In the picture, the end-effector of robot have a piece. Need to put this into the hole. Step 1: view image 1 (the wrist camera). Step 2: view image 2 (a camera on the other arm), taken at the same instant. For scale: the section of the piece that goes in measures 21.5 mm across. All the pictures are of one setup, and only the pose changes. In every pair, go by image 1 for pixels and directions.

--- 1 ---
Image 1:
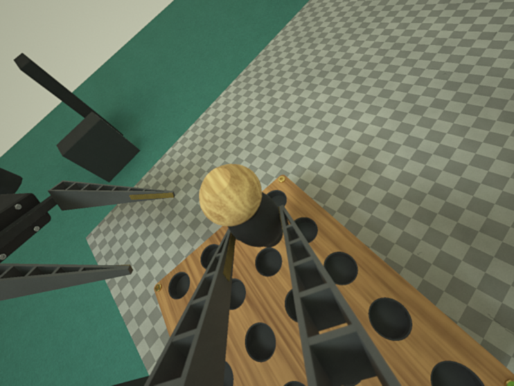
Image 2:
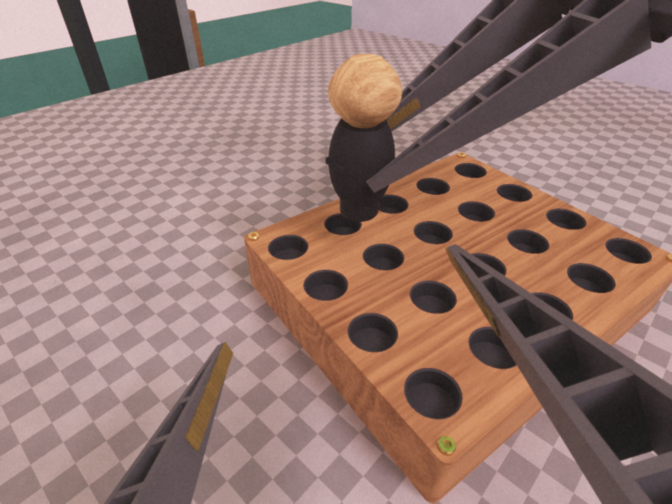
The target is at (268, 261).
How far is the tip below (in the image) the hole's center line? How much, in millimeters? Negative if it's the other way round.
-14.6

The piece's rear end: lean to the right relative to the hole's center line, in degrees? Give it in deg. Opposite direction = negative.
0

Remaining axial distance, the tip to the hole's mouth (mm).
24.5 mm

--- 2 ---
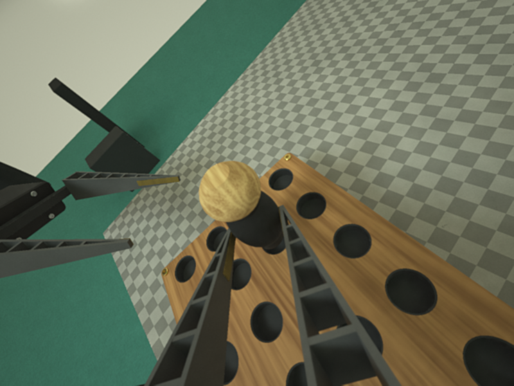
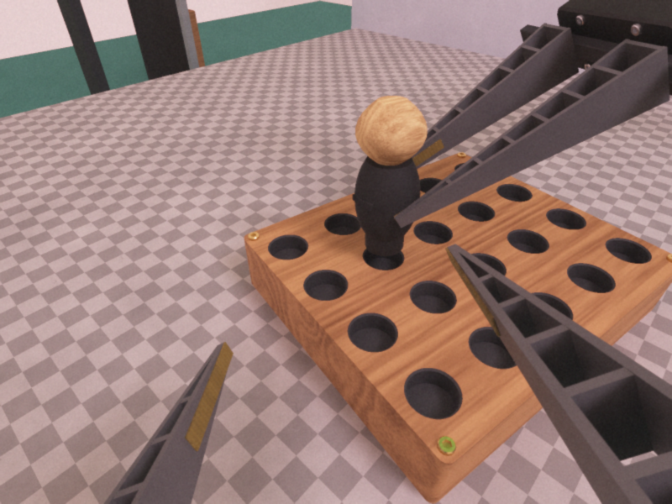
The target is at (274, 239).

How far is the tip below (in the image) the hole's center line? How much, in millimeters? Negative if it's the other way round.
-0.3

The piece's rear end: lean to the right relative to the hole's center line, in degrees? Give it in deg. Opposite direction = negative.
4

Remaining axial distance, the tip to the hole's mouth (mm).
8.1 mm

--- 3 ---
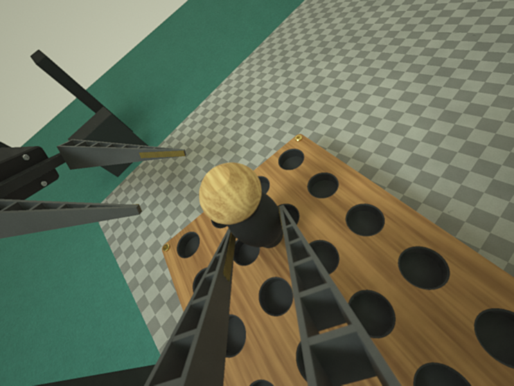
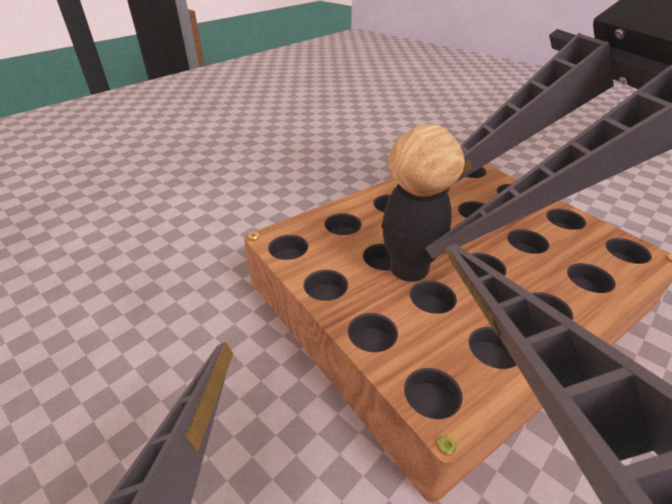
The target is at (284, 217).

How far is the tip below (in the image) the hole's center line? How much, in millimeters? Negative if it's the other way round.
12.9

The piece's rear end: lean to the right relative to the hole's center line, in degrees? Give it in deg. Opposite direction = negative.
0

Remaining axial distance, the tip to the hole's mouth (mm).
0.7 mm

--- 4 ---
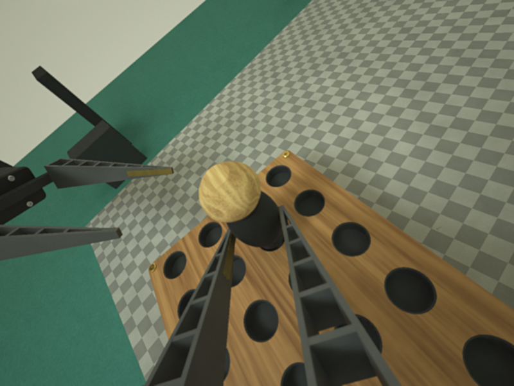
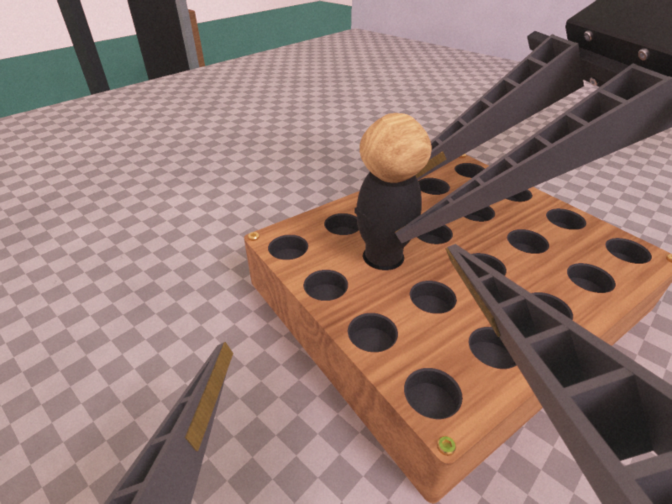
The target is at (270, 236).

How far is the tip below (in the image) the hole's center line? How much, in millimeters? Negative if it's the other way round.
0.1

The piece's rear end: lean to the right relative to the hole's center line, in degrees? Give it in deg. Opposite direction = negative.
0

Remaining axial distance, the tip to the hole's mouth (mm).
1.3 mm

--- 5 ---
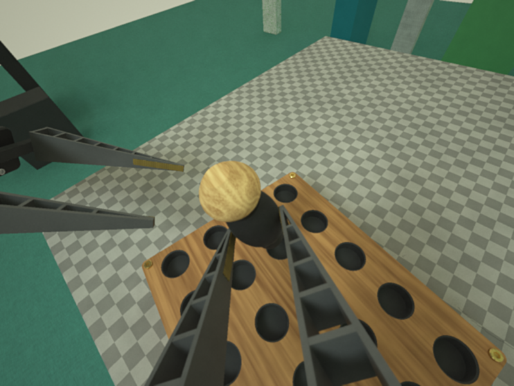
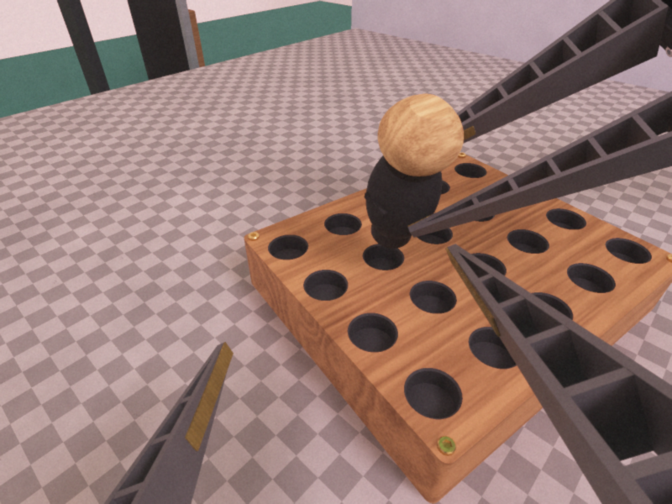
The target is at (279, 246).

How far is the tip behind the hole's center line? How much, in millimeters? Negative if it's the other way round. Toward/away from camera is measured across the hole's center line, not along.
-1.6

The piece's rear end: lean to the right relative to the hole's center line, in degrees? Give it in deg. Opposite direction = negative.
-17

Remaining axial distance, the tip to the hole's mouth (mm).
22.7 mm

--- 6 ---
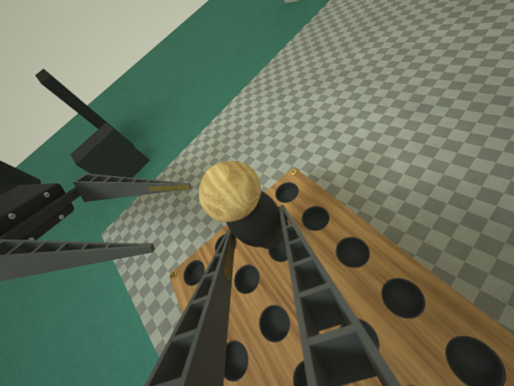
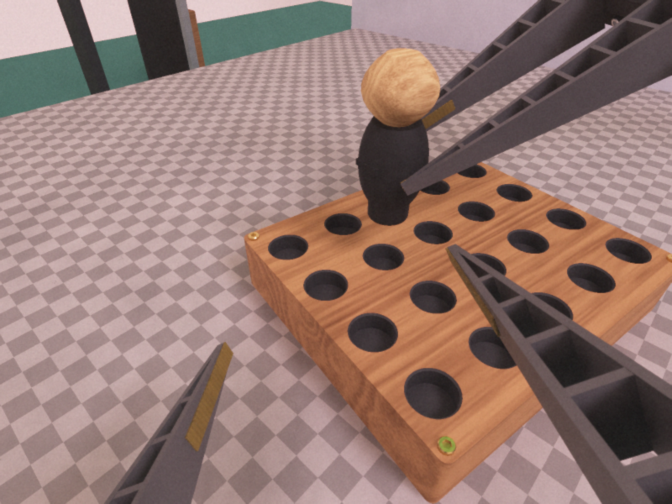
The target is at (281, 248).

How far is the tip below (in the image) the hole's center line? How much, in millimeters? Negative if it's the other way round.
0.0

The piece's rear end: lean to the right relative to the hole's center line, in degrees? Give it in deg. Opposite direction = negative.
0

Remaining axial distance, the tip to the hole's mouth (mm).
29.2 mm
